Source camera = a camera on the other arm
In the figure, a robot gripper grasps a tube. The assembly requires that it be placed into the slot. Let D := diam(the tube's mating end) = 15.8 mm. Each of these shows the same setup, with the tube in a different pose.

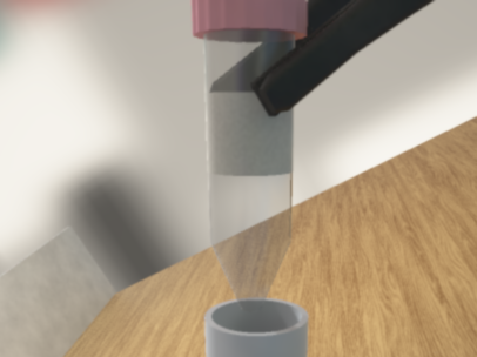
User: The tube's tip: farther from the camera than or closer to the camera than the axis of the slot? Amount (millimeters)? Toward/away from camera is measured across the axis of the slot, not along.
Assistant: Closer, 0.5 mm
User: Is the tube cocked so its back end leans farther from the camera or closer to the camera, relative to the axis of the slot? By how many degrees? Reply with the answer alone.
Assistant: 0°
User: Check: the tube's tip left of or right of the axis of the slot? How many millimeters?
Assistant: Left, 1.1 mm
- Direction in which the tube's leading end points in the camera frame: [0.00, 0.95, 0.31]

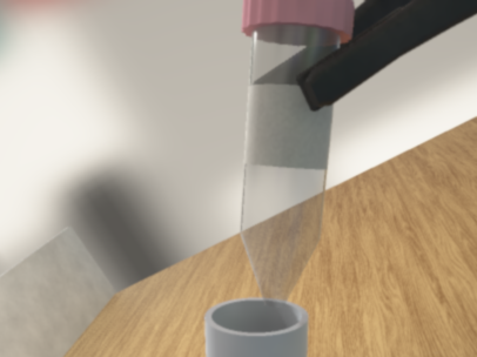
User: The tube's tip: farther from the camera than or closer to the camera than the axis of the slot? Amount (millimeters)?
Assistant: Closer, 0.2 mm
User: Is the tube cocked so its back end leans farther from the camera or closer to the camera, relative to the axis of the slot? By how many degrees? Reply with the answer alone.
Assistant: Farther, 4°
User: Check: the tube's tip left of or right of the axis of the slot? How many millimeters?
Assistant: Right, 3.6 mm
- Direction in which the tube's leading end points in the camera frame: [-0.07, 0.97, 0.24]

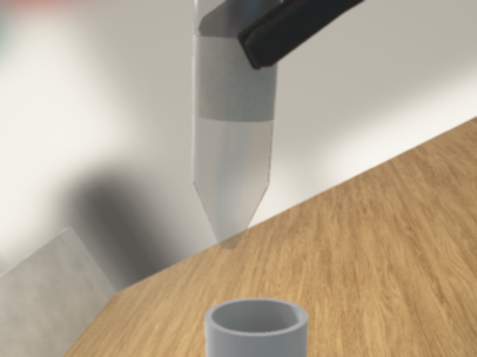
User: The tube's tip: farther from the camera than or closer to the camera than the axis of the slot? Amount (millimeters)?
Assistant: Farther, 10.9 mm
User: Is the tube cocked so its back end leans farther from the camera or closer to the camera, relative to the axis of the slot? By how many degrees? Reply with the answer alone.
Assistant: Closer, 8°
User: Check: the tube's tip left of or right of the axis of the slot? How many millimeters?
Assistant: Left, 5.8 mm
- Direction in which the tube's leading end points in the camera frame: [-0.07, 0.90, 0.43]

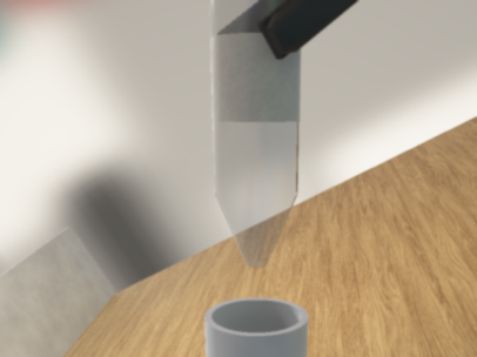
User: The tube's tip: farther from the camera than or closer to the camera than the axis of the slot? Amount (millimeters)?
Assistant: 0.0 mm
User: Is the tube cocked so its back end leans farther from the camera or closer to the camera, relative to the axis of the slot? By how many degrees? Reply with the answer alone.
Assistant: 0°
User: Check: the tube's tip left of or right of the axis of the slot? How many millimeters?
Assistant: 0.0 mm
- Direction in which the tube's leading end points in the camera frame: [0.00, 0.95, 0.31]
